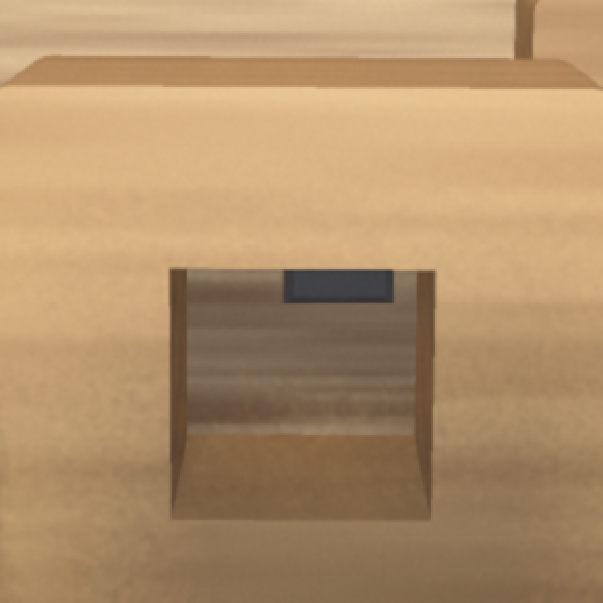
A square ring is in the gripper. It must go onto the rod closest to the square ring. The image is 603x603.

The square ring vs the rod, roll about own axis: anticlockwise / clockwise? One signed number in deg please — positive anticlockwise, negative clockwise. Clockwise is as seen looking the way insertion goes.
0
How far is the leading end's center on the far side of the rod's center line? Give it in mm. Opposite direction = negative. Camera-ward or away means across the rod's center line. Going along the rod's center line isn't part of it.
-0.2
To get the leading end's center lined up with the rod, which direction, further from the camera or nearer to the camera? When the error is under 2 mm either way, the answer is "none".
none
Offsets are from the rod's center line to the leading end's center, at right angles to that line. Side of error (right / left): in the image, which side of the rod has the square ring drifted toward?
Left
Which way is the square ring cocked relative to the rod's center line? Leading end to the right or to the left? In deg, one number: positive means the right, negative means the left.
0
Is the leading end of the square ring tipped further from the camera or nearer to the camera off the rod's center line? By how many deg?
0°
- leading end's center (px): x=301, y=325
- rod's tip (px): x=339, y=252
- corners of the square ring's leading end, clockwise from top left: x=24, y=54, x=582, y=58, x=564, y=581, x=34, y=579
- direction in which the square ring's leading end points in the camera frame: [-0.01, -0.12, 0.99]
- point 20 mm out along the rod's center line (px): x=345, y=316
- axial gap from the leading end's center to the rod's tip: 22.3 mm
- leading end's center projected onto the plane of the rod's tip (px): x=301, y=252
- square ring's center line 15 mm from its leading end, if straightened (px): x=301, y=392
